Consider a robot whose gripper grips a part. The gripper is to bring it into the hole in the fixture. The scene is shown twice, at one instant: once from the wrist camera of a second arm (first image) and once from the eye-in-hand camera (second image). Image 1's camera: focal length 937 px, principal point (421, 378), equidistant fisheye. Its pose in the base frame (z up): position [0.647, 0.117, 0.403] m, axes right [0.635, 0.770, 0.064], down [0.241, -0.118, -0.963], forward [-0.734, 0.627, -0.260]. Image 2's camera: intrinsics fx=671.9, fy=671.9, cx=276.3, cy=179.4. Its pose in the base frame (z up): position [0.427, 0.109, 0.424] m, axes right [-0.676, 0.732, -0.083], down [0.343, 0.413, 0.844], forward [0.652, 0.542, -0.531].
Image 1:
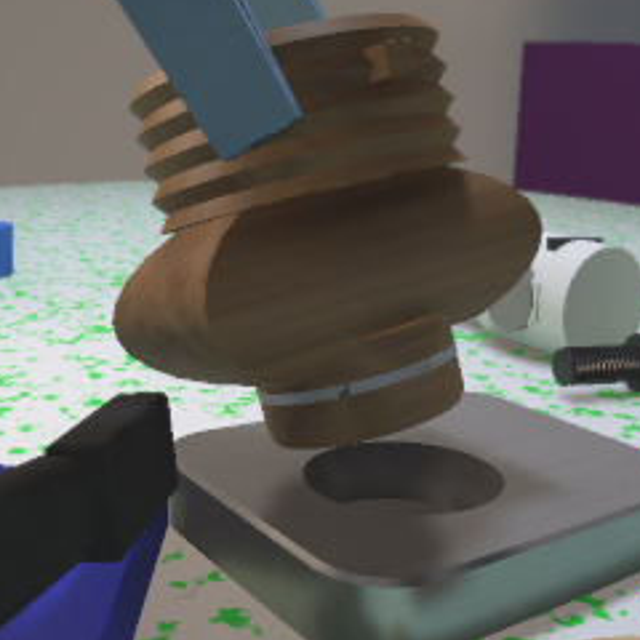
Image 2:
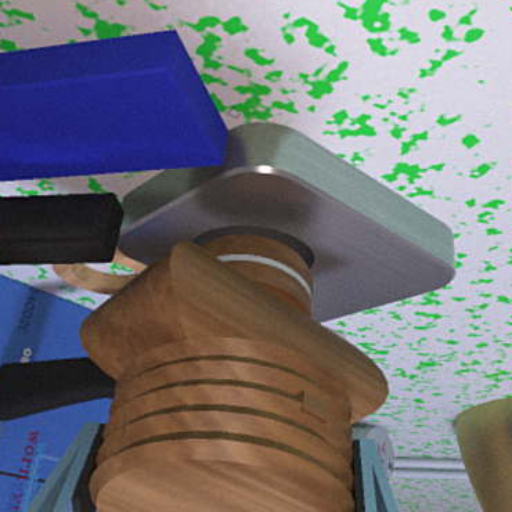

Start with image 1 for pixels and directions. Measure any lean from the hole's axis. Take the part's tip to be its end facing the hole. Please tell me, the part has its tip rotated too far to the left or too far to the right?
Too far to the right.
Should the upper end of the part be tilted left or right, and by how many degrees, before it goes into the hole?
Right, 16.7 degrees
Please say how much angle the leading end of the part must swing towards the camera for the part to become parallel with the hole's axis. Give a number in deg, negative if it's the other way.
-4.0
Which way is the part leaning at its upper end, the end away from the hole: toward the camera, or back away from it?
Back away from it
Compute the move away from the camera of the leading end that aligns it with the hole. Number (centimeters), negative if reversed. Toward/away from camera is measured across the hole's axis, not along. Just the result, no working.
-0.10
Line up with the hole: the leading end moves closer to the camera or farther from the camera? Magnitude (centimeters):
0.10 cm closer
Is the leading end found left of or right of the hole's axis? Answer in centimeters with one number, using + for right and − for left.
-0.58
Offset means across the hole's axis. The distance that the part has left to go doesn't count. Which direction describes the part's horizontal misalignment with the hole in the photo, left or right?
Left
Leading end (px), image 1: (368, 416)
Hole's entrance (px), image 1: (404, 474)
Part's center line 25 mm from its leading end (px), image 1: (327, 252)
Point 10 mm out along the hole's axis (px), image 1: (407, 411)
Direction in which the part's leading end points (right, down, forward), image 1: [0.23, 0.95, 0.19]
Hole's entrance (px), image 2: (252, 255)
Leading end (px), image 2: (248, 277)
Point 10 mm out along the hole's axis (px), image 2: (248, 293)
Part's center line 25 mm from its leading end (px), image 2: (237, 371)
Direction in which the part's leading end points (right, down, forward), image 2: [0.06, -0.65, 0.76]
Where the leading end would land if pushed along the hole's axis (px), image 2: (252, 244)
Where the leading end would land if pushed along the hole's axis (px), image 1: (365, 470)
